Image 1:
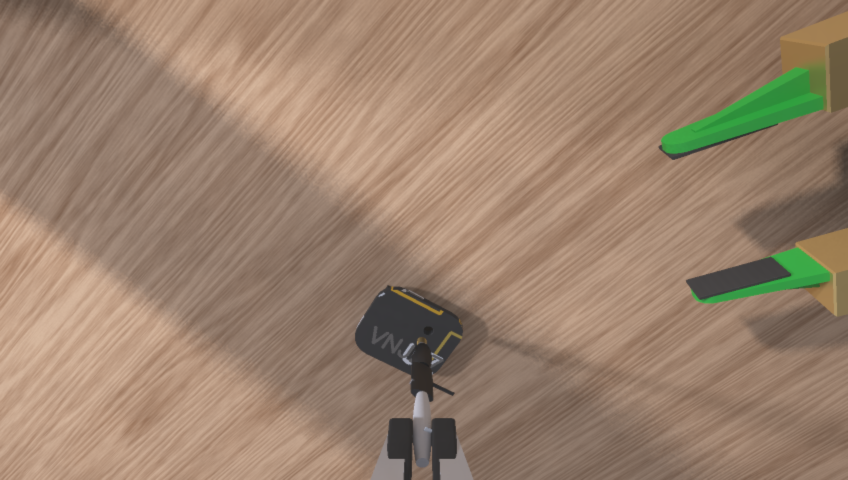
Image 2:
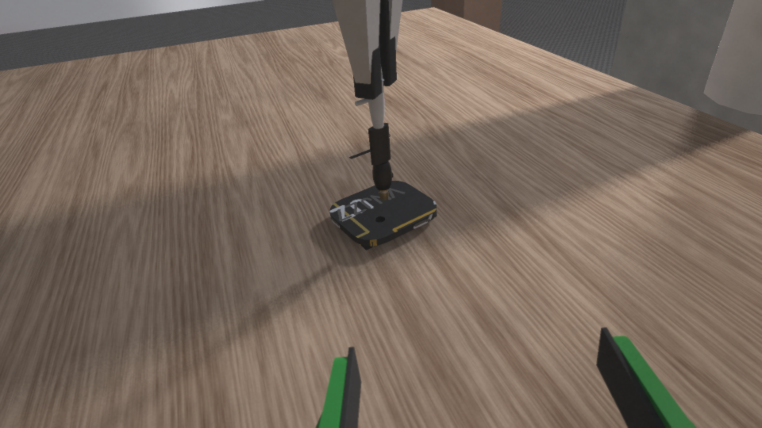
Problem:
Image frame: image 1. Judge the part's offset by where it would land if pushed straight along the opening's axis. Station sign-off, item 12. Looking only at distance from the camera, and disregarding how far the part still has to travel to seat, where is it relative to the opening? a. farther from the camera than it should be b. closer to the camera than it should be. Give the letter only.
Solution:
b

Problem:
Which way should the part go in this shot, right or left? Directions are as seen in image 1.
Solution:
It should go right.

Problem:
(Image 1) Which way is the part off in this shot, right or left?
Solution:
It's off to the left.

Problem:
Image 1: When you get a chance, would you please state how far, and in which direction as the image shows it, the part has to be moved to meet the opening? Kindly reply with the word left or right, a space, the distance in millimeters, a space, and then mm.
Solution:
right 3 mm
